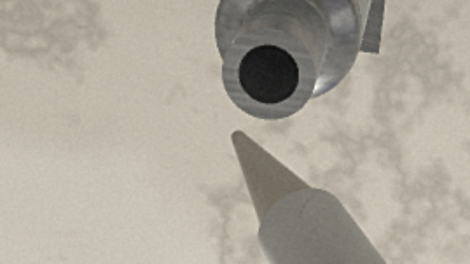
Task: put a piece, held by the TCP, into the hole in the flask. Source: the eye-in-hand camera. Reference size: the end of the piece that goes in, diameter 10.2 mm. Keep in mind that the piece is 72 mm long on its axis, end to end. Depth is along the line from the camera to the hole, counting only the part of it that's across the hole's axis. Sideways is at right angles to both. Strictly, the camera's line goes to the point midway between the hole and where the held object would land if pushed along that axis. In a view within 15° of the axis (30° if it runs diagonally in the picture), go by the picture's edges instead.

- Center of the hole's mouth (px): (268, 74)
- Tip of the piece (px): (237, 136)
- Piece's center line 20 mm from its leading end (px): (285, 205)
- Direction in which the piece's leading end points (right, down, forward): [-0.42, -0.53, 0.74]
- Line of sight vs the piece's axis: 35°
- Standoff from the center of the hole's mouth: 39.1 mm
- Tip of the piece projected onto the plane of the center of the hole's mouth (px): (268, 66)
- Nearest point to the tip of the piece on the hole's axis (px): (237, 145)

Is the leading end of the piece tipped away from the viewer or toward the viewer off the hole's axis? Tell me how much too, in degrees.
0°

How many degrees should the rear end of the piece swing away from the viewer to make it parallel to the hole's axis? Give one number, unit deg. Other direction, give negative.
0

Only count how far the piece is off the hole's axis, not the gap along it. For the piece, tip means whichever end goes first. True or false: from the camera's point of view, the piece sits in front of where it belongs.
True

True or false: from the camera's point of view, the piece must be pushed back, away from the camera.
True
